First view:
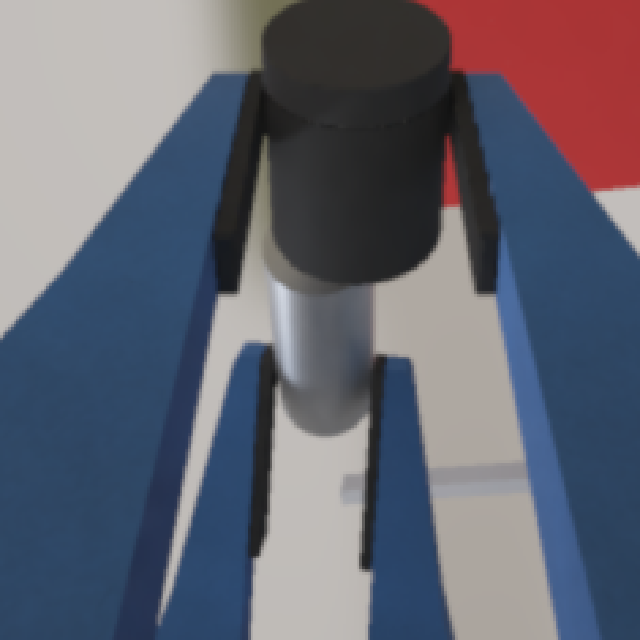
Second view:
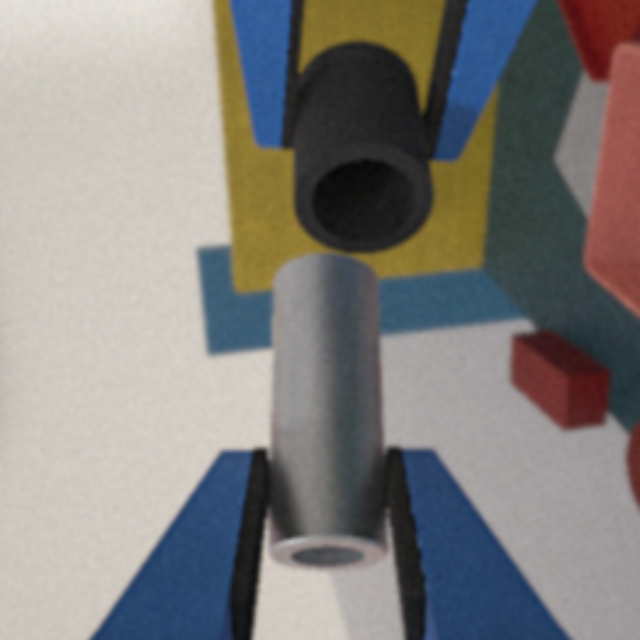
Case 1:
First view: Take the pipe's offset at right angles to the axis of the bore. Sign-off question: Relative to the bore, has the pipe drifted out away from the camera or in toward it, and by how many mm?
Out away from the camera, 8 mm
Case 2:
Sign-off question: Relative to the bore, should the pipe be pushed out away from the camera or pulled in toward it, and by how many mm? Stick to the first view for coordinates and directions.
In toward the camera, 8 mm
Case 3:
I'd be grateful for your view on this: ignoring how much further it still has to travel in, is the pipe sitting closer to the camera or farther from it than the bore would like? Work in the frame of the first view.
farther
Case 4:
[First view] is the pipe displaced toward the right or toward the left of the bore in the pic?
toward the left
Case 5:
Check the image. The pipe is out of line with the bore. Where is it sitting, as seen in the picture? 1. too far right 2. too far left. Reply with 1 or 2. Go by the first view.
2
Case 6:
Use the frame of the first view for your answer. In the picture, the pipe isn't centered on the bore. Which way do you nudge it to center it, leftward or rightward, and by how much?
Rightward, 6 mm
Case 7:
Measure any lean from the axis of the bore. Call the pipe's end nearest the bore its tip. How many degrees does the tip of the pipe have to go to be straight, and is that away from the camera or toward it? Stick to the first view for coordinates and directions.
12°, away from the camera
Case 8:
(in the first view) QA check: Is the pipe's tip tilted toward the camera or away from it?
The tip is tilted 12° toward the camera.
